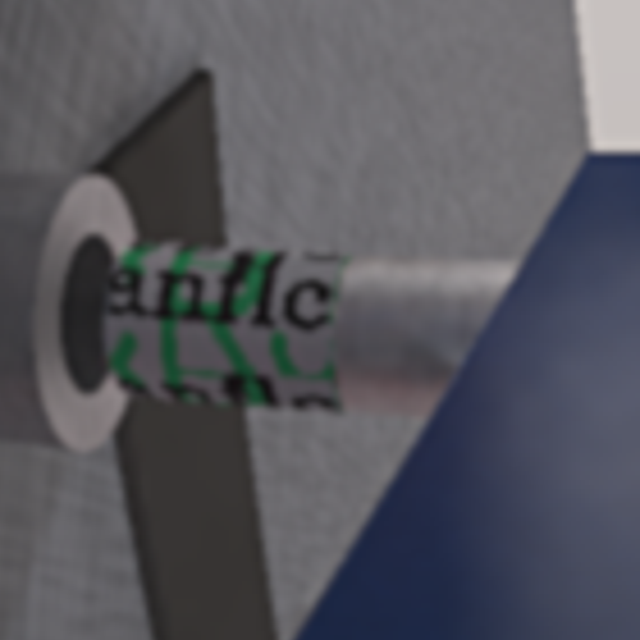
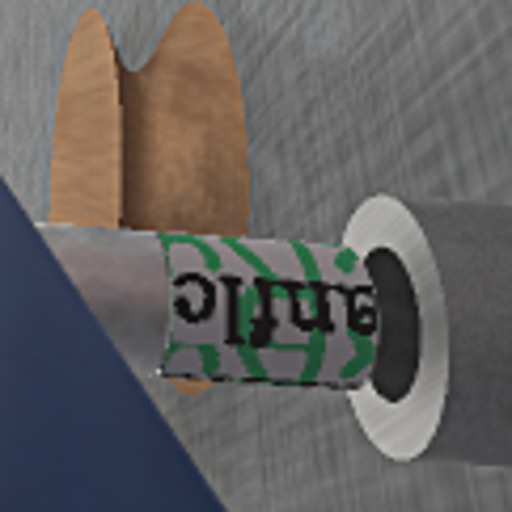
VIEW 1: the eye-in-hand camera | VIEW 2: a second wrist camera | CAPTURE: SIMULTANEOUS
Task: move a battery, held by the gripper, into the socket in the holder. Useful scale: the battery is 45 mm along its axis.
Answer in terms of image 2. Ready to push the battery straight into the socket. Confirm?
Yes. It's lined up and straight, so push it straight in.
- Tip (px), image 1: (129, 318)
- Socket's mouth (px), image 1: (92, 314)
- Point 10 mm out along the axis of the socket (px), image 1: (231, 325)
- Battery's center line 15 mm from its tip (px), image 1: (344, 334)
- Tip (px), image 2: (351, 316)
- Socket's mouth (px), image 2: (385, 322)
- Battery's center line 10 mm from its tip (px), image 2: (222, 307)
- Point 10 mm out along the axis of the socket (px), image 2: (256, 313)
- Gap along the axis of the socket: 2.6 mm
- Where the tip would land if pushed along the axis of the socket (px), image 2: (385, 319)
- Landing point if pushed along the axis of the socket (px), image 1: (93, 315)
